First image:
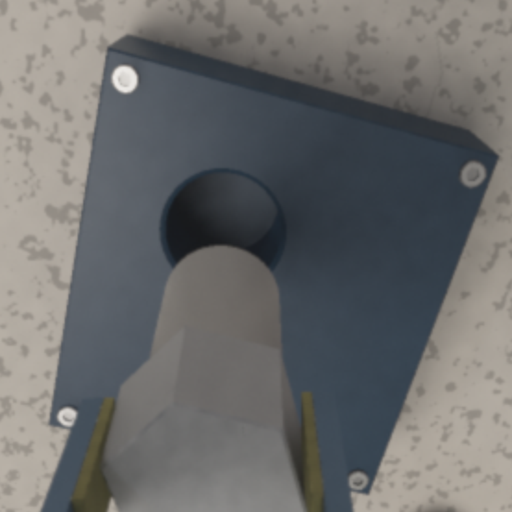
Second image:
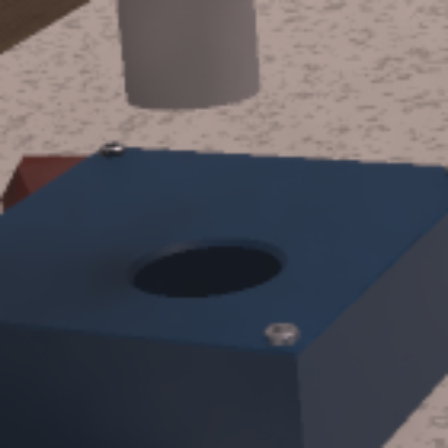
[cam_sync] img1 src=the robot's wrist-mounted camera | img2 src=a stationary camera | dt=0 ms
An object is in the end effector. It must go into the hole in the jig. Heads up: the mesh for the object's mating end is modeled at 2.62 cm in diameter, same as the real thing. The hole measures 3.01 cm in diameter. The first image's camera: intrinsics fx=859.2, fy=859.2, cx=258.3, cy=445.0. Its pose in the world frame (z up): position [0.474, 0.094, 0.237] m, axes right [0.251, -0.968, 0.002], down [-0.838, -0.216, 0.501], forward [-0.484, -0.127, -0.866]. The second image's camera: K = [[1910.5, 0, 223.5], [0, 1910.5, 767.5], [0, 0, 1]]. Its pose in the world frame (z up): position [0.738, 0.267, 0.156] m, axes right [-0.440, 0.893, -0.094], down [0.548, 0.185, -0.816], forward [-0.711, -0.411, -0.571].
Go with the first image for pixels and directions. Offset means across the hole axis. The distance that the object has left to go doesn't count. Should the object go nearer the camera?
Yes

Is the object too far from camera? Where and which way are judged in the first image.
Yes

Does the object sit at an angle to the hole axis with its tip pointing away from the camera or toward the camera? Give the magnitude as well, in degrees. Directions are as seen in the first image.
toward, 3°
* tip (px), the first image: (221, 301)
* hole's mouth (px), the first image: (223, 233)
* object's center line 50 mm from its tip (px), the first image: (211, 415)
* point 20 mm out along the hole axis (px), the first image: (220, 257)
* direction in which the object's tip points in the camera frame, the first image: [0.00, -0.55, 0.83]
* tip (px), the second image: (193, 94)
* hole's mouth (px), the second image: (206, 266)
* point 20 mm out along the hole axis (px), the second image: (196, 168)
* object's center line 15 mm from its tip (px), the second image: (186, 12)
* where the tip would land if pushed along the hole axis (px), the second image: (209, 255)
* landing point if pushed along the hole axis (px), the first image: (226, 256)
